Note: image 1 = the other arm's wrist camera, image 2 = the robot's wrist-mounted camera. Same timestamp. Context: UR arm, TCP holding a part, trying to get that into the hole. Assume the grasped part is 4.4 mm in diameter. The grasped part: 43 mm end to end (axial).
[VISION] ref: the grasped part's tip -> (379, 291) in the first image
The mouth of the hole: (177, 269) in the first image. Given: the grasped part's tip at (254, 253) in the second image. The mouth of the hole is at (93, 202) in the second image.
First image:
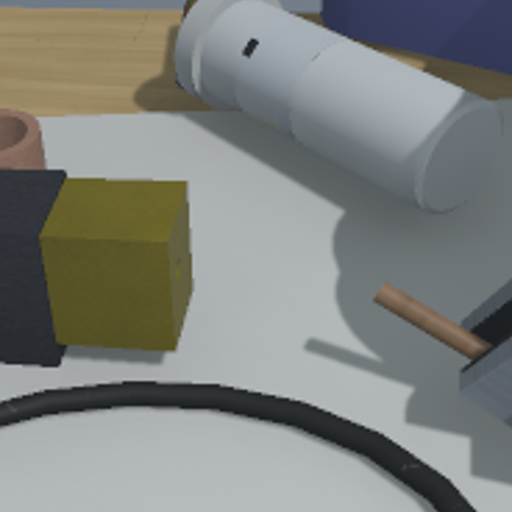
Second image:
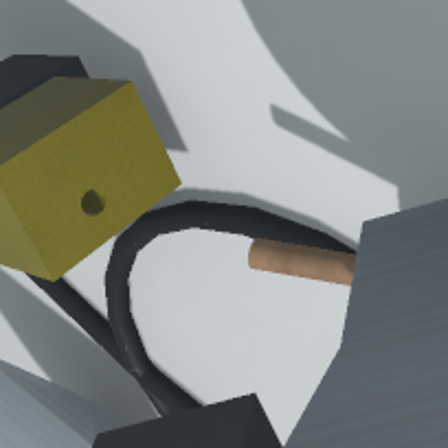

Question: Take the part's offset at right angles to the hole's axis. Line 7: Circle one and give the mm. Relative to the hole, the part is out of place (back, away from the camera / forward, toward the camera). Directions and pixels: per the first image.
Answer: Forward, toward the camera, 3 mm
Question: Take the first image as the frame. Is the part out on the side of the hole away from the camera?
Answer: No
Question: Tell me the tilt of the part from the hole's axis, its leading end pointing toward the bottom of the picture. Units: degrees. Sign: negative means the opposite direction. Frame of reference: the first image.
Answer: -28
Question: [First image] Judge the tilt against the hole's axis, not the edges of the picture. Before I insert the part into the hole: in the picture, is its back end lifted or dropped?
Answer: Dropped
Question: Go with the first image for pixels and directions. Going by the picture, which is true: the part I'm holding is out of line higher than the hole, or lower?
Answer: lower
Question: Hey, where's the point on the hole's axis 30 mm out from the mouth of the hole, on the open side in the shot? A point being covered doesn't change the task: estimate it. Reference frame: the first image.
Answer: (327, 277)
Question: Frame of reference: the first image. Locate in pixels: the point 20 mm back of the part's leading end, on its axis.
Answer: (471, 346)
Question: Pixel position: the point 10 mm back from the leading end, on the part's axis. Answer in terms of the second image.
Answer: (320, 264)
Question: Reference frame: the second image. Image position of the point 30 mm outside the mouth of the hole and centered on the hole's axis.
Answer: (202, 224)
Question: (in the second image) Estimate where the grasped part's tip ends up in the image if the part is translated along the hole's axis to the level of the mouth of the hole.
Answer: (103, 219)
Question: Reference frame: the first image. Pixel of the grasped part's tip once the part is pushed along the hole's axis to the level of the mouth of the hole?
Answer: (174, 280)
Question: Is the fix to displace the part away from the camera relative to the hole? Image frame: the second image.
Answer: No
